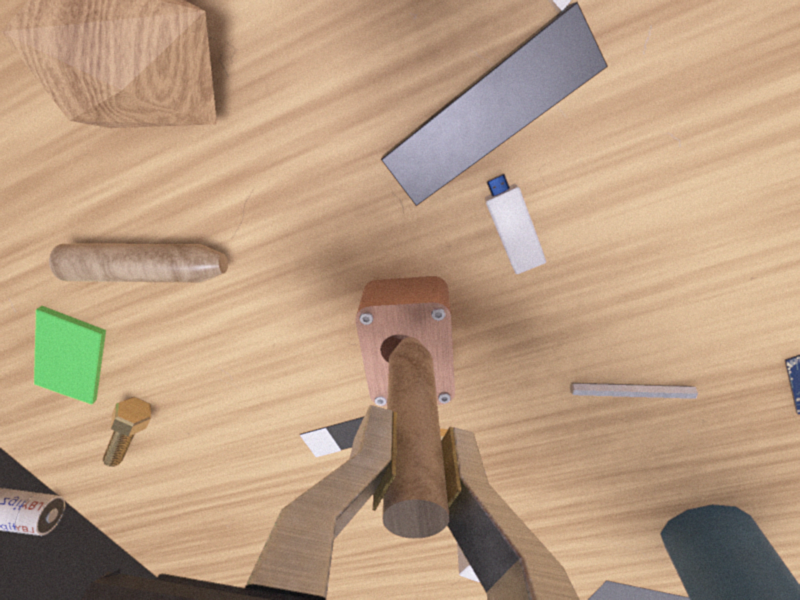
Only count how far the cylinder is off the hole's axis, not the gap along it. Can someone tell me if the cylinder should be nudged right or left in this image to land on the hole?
It should be nudged left.

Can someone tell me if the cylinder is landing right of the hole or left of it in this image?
It's landing right of it.

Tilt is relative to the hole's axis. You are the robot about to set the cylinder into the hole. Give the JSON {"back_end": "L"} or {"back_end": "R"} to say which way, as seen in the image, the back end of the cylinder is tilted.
{"back_end": "R"}

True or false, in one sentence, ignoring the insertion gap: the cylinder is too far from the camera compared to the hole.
False, it is not too far from the camera.
